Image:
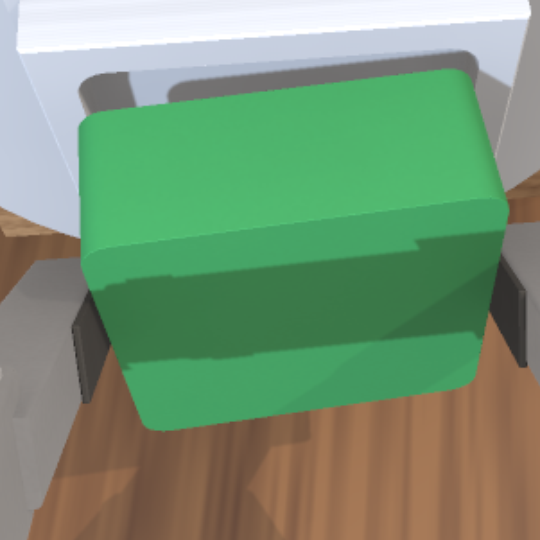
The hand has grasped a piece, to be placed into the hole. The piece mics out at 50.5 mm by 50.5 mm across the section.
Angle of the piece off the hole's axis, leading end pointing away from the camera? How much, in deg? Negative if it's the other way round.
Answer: 6.5

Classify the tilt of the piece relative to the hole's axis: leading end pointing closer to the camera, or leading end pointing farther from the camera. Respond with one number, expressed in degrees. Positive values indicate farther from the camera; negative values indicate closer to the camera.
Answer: 6.5

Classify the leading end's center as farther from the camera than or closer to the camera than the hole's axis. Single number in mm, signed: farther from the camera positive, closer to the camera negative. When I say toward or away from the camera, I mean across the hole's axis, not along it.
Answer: 0.1

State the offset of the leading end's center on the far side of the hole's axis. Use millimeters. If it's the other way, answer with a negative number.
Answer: 0.1

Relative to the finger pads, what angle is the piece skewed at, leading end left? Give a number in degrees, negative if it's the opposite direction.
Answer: 3.7

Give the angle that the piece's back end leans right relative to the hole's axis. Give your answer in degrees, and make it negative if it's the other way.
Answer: 3.7

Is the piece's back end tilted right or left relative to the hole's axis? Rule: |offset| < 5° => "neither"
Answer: neither

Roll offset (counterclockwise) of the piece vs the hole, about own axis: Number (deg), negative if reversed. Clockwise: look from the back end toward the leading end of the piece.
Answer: 0.0

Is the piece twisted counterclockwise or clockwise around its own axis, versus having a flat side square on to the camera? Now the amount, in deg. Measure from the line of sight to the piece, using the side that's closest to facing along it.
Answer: 2.1° clockwise

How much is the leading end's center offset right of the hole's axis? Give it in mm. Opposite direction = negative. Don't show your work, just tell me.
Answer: -0.5

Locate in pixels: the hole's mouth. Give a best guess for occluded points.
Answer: [287, 167]

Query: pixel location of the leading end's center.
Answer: [286, 207]

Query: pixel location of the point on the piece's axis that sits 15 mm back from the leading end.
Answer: [300, 295]

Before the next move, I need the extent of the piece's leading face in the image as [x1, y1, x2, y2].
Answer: [71, 65, 474, 318]

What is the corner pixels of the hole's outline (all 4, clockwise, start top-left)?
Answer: [71, 75], [483, 46], [446, 236], [139, 259]

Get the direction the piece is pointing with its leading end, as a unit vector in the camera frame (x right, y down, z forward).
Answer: [-0.15, -0.82, 0.55]

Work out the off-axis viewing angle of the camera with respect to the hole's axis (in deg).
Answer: 58.7

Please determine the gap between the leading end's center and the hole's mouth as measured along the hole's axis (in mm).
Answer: 6.6

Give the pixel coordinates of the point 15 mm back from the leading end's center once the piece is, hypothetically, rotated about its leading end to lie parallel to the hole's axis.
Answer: [293, 302]

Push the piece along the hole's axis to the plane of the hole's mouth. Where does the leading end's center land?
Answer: [283, 168]
